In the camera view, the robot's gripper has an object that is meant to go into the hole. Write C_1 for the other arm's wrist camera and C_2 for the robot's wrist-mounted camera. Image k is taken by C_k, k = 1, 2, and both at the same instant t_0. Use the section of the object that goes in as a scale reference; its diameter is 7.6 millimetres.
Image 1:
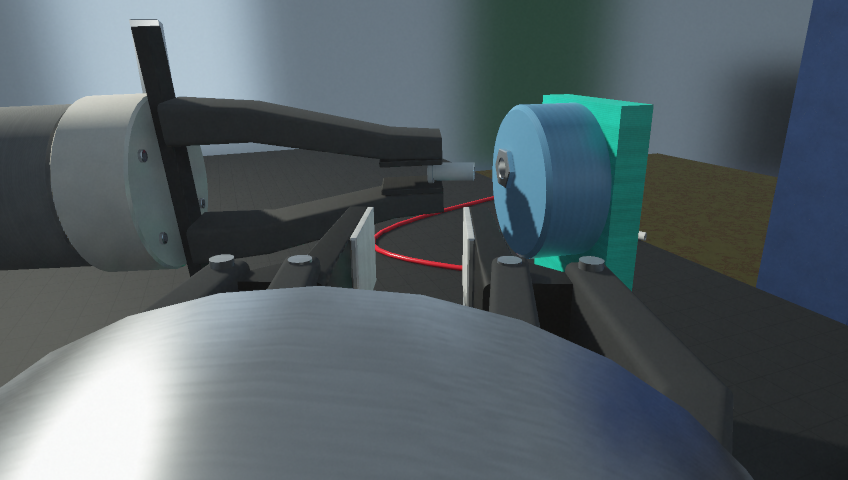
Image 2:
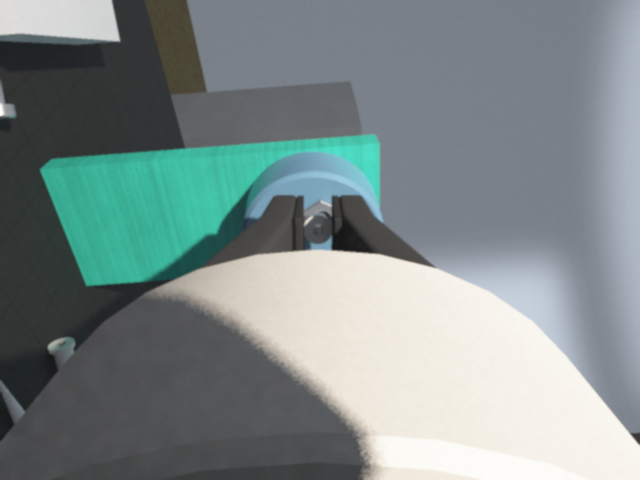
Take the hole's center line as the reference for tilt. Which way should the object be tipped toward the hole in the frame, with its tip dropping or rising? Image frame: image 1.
rising
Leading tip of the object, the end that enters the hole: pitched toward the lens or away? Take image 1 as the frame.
Toward the lens
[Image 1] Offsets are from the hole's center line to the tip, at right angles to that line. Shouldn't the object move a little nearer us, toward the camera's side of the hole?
Yes
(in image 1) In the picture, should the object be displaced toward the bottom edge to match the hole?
No
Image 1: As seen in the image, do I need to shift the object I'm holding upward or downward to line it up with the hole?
upward
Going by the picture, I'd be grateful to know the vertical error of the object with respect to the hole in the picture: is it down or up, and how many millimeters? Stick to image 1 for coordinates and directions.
Down, 0.6 mm
